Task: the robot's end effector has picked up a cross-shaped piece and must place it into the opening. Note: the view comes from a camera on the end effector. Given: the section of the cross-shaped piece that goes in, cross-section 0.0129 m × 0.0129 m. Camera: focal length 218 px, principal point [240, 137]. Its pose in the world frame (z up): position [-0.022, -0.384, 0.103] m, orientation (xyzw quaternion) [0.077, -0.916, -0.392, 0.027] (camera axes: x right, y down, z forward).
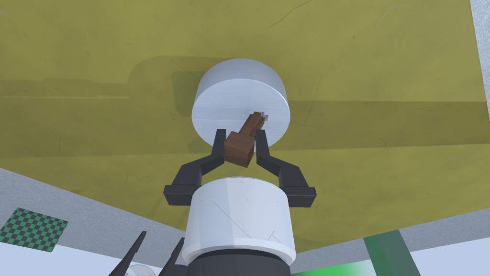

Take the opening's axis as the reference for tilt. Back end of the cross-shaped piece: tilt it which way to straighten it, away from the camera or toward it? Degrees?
Away from the camera, 8°

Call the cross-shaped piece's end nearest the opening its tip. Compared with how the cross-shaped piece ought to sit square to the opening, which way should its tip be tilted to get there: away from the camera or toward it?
Toward it

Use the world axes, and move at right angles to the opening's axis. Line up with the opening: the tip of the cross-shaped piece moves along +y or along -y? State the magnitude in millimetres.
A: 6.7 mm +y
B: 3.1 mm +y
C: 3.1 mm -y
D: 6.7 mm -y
B

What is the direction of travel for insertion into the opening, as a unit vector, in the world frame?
[0.00, 0.00, -1.00]

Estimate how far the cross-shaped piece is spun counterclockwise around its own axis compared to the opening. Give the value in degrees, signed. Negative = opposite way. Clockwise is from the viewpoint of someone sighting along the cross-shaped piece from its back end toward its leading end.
0

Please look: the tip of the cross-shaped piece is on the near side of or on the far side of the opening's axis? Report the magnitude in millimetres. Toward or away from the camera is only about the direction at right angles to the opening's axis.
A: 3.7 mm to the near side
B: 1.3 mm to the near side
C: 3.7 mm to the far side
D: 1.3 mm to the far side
A

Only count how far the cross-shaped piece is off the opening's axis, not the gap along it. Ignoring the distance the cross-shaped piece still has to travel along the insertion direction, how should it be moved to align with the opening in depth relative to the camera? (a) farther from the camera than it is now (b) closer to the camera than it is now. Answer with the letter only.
a

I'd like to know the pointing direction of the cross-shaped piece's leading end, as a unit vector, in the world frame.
[-0.37, 0.03, -0.93]
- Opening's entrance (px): [259, 118]
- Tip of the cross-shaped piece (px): [257, 118]
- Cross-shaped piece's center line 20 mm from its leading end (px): [249, 131]
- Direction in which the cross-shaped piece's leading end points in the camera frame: [0.37, -0.61, 0.70]
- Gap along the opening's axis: 4.0 mm
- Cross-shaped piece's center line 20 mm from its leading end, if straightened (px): [258, 134]
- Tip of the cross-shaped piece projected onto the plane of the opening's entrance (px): [257, 114]
